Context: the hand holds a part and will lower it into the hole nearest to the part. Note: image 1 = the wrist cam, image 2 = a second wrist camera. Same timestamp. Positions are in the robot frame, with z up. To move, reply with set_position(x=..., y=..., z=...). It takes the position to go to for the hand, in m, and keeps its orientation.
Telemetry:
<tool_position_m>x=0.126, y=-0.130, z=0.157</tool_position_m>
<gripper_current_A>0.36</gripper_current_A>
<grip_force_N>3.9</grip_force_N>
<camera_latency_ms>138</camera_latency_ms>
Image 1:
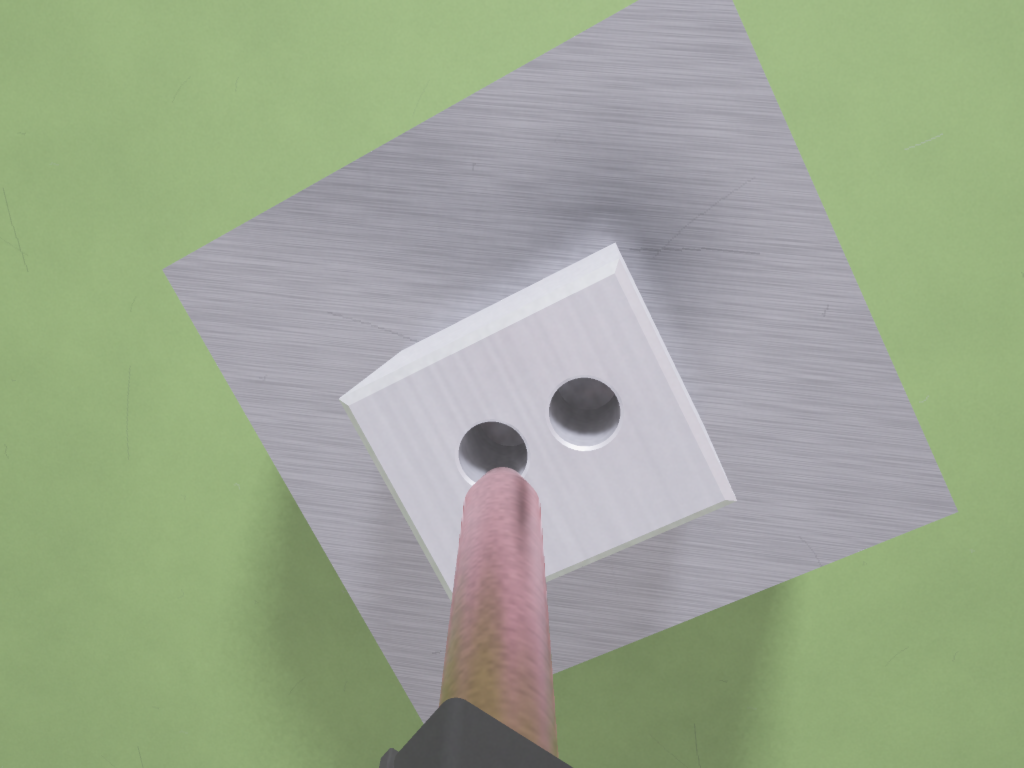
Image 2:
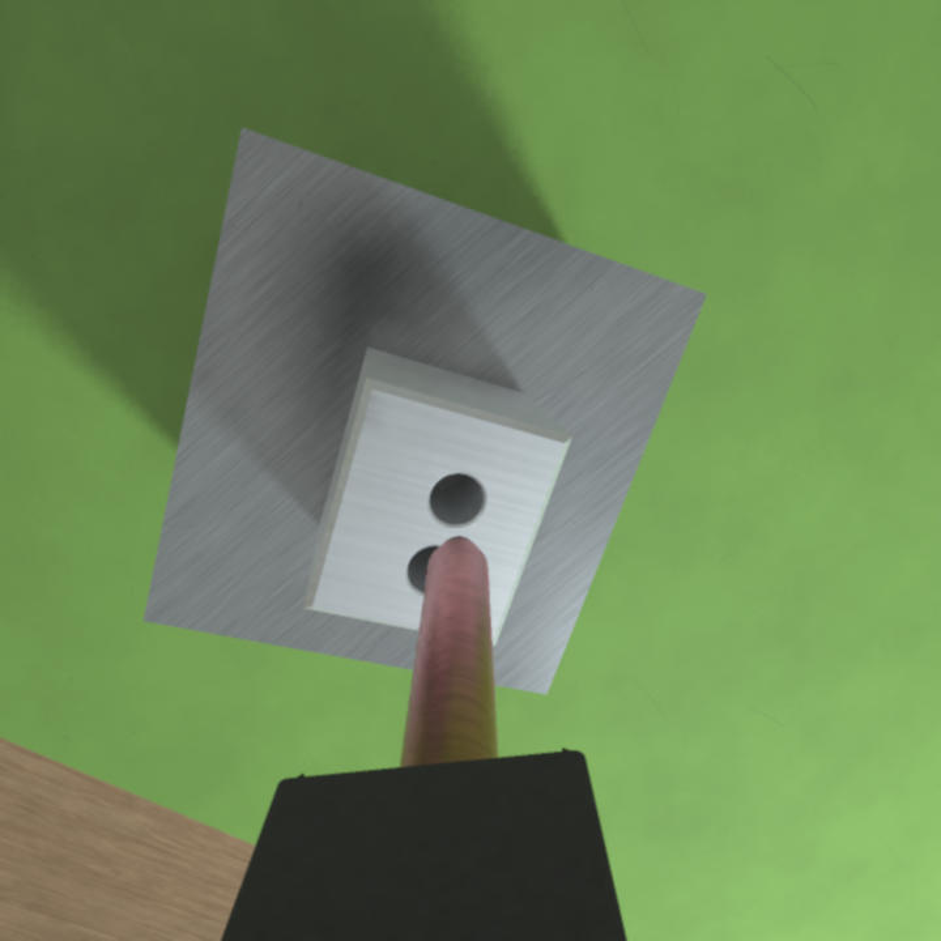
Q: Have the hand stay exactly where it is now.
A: set_position(x=0.126, y=-0.130, z=0.157)
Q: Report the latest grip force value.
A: 3.9 N
